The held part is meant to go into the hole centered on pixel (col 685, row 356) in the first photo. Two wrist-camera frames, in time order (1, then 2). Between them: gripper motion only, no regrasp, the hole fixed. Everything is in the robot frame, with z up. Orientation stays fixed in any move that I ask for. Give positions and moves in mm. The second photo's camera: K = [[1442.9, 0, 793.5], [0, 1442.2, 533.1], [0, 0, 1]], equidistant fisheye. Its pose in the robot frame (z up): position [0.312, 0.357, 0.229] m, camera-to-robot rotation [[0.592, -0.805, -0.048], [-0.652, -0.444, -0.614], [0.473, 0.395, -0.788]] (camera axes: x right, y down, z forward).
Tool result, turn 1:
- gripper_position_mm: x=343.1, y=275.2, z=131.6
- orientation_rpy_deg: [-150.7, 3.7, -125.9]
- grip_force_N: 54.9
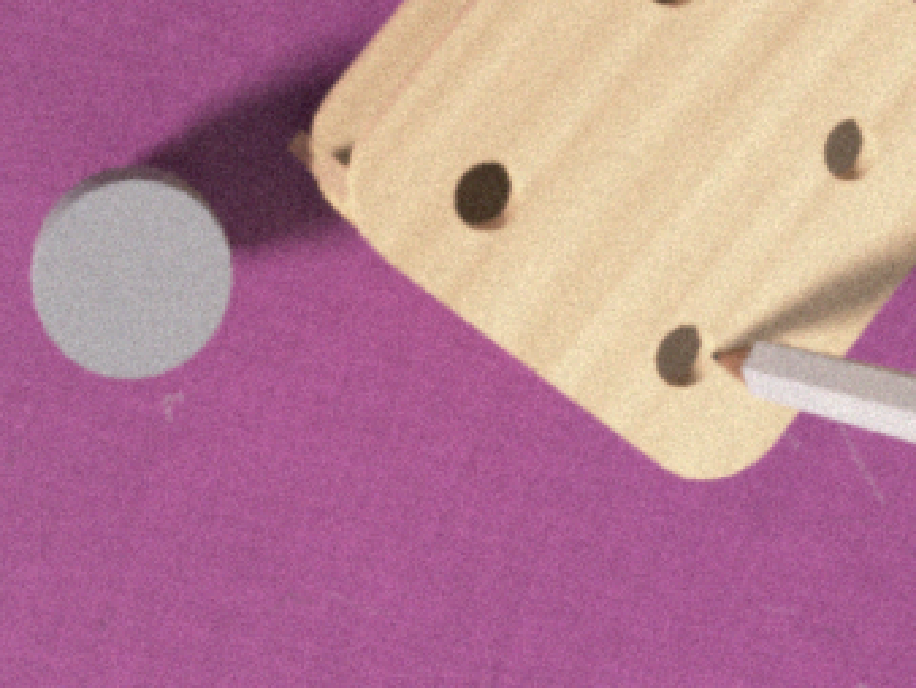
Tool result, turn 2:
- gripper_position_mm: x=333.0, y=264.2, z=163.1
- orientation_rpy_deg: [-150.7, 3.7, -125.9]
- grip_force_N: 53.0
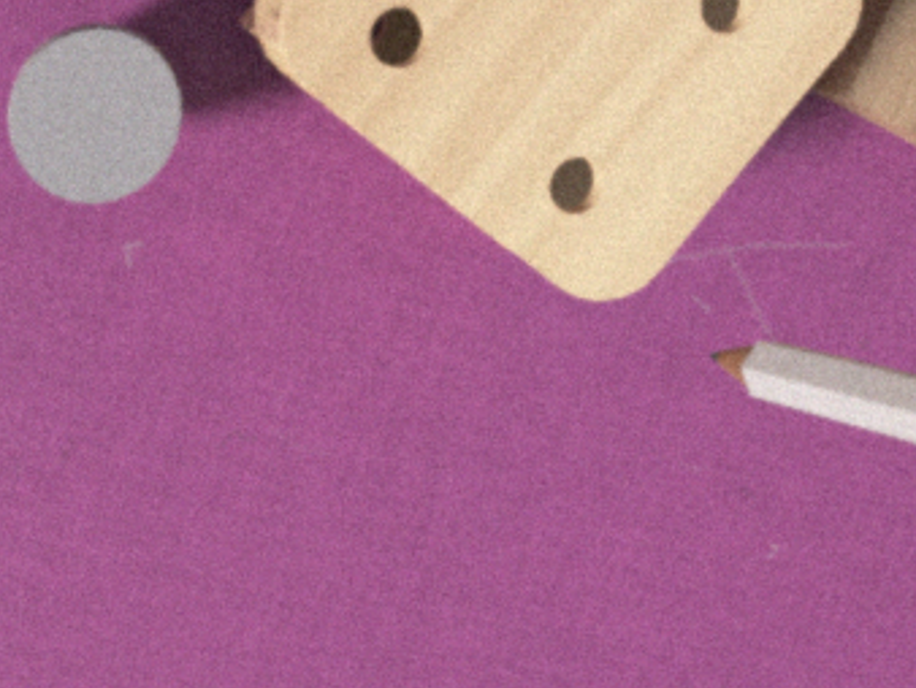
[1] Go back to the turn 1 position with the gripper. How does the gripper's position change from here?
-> x=10.1, y=11.0, z=-31.5

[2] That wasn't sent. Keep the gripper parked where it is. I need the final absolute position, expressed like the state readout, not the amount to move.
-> x=333.0, y=264.2, z=163.1
